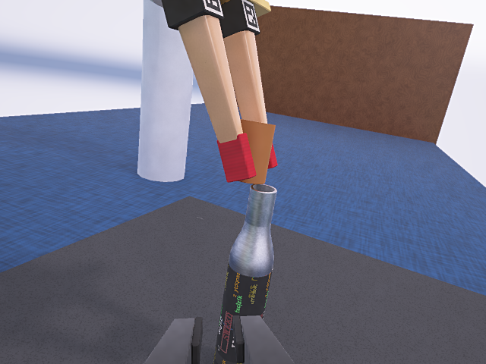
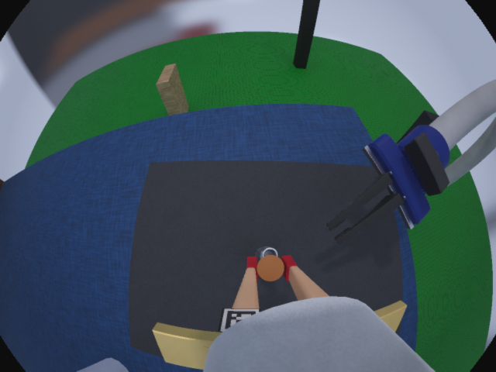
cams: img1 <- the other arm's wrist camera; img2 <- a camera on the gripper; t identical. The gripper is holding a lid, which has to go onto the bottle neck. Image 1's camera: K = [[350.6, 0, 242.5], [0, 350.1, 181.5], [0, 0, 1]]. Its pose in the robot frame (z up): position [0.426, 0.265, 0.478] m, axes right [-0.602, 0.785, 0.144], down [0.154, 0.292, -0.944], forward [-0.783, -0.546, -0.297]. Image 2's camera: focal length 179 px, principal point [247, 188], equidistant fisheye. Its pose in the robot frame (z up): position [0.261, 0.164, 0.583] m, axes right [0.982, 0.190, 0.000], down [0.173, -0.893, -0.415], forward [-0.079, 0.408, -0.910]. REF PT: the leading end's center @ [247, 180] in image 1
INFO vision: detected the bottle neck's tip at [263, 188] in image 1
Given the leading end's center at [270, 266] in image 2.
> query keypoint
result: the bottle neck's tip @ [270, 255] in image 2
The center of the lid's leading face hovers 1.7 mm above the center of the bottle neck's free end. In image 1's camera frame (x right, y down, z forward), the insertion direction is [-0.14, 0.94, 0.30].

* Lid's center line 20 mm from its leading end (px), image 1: [253, 142]
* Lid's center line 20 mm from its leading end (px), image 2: [270, 267]
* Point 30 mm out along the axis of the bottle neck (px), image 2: [275, 252]
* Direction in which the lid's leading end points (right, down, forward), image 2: [0.12, 0.38, 0.92]
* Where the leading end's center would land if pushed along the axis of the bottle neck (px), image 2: [270, 266]
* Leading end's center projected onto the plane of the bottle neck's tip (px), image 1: [246, 183]

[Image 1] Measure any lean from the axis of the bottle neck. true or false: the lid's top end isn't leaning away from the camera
false

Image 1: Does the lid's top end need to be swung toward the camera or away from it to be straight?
The top end needs to be swung toward the camera.

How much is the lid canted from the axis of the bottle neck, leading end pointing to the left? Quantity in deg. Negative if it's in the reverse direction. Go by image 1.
1

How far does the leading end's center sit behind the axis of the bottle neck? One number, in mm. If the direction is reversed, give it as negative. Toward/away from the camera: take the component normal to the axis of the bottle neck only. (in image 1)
3.7

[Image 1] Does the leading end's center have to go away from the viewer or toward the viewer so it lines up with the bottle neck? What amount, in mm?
3.7 mm toward

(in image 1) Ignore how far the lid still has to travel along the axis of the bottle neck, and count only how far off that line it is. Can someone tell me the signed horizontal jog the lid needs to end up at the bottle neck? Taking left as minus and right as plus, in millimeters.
+9.2 mm

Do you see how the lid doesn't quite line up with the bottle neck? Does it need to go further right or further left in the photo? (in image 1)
It needs to go further right.

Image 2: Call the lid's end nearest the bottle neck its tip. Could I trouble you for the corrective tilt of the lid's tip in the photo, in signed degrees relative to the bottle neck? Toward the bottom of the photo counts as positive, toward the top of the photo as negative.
+2°

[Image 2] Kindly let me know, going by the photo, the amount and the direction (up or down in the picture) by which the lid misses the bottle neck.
Down, 10.0 mm

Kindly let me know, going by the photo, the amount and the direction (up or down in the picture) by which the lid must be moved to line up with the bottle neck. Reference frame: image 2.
Up, 10.0 mm
